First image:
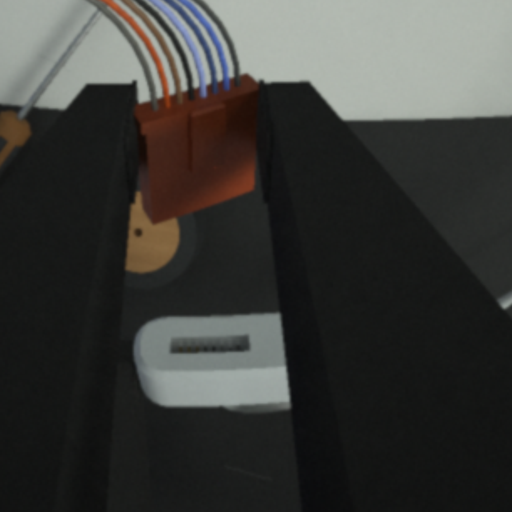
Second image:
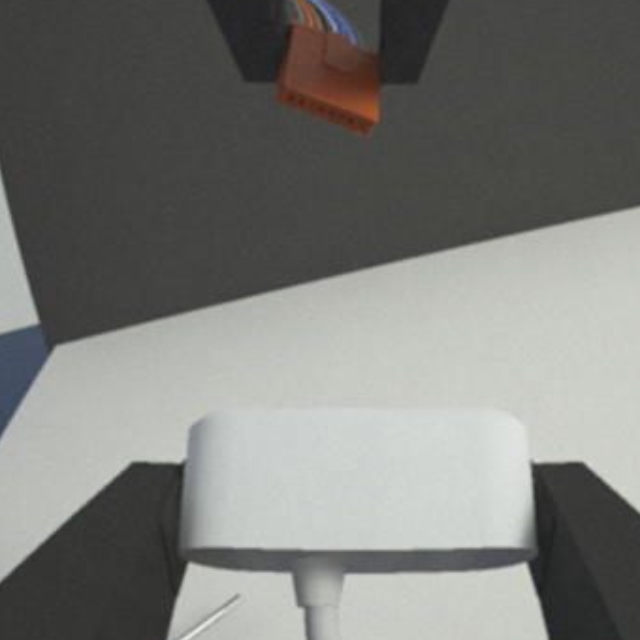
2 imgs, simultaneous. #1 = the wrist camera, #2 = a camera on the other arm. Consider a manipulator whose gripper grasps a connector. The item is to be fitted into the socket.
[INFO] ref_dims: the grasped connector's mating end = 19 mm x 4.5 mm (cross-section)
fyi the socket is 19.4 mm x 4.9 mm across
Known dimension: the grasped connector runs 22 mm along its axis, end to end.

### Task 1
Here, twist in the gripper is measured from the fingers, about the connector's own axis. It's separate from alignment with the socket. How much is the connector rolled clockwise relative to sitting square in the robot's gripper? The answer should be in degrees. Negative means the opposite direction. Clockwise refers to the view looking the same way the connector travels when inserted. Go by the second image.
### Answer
-26.5

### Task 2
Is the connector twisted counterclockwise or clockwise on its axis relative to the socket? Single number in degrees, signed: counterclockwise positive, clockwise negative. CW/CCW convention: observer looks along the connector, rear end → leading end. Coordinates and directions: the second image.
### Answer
26.5
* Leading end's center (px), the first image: [198, 200]

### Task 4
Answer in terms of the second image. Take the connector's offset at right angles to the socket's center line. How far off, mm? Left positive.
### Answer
0.7 mm

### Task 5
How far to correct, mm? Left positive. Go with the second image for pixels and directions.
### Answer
-0.7 mm

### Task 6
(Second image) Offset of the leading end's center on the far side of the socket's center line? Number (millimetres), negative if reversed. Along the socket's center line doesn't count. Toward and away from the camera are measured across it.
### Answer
-3.5
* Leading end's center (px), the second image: [326, 111]
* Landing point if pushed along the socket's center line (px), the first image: [207, 356]
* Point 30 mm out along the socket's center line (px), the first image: [206, 278]
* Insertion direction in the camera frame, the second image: [0.00, 0.87, -0.50]
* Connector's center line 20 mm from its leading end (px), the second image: [332, 51]

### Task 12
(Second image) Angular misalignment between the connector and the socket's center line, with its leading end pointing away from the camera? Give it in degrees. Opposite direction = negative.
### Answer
-4.3

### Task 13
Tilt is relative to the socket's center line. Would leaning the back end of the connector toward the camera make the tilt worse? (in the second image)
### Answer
No
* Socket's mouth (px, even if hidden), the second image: [320, 429]
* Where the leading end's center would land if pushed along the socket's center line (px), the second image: [316, 419]
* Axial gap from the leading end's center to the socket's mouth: 59.5 mm
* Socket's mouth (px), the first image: [209, 344]
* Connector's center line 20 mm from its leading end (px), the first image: [197, 107]
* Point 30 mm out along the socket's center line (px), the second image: [325, 253]

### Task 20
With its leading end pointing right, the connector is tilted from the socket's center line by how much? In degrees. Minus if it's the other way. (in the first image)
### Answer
-1.6

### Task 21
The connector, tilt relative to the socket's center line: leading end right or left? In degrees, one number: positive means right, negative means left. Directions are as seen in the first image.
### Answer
-1.6

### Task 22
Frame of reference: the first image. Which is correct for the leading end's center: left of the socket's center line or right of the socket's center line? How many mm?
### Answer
Left, 0.6 mm
